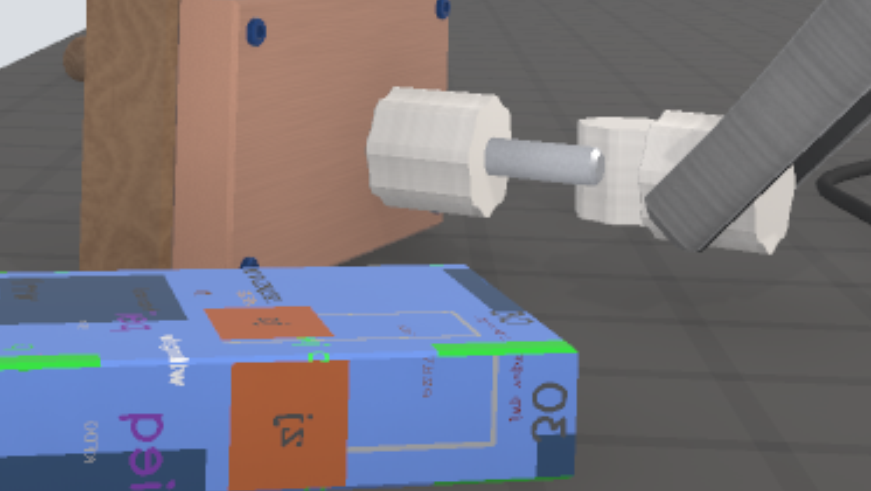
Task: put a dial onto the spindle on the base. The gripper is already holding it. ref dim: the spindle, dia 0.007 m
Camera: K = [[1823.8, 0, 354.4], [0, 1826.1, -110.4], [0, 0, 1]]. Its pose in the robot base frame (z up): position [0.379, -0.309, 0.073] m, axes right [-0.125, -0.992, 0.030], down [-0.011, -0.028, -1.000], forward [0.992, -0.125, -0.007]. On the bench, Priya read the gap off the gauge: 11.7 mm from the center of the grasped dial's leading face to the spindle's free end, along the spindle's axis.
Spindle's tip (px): (600, 167)
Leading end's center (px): (661, 173)
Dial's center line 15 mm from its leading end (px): (743, 183)
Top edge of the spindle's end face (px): (601, 152)
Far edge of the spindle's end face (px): (604, 167)
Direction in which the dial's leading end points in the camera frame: [-0.86, -0.04, 0.52]
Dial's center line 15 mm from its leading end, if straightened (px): (745, 182)
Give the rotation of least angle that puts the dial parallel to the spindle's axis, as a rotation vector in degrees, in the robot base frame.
[0, 0, 5]
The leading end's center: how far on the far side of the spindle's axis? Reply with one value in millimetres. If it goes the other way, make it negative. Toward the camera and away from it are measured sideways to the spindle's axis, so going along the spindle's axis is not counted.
-1.4
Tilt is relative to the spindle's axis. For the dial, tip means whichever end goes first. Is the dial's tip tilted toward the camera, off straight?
No.
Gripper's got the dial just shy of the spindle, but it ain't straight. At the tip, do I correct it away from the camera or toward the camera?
Toward
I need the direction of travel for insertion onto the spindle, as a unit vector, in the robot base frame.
[0.55, 0.84, 0.00]
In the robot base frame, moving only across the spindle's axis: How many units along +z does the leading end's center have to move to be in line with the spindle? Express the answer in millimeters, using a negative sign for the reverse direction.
-0.1
